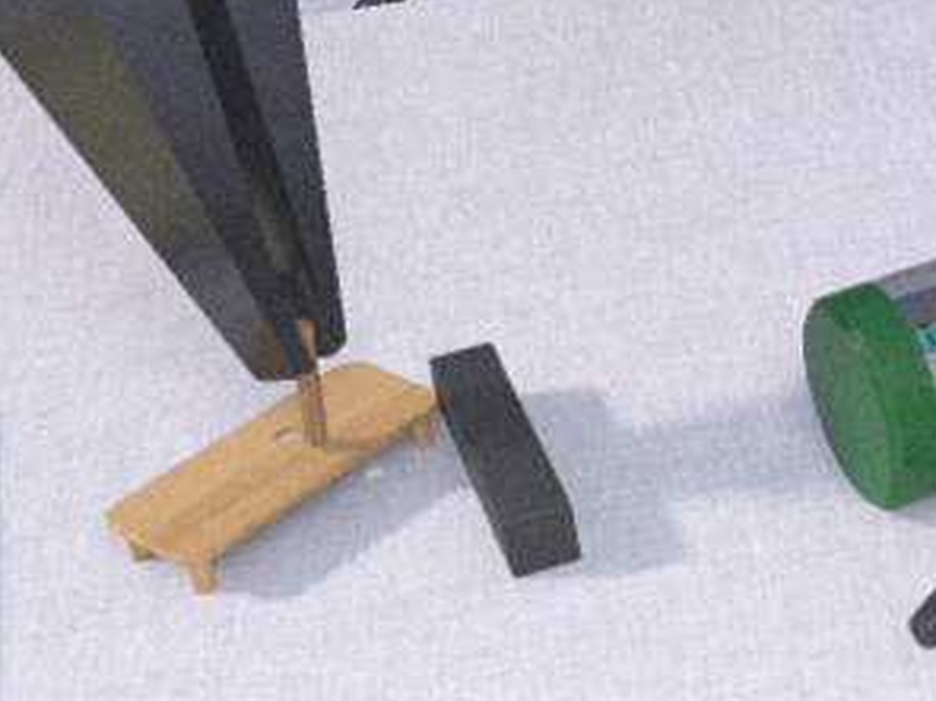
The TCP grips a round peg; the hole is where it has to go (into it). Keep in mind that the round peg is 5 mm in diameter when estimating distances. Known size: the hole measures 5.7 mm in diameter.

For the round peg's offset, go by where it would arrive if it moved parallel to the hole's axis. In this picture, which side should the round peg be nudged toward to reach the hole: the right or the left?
It should be nudged toward the left.

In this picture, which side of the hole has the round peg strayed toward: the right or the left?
It has strayed toward the right.

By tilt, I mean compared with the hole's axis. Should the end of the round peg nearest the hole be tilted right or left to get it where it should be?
right

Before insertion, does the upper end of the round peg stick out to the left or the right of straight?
right

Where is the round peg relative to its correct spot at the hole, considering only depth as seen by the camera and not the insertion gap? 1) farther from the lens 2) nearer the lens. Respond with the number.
2

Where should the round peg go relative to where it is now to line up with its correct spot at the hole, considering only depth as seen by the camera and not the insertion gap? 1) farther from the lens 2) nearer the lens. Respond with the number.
1
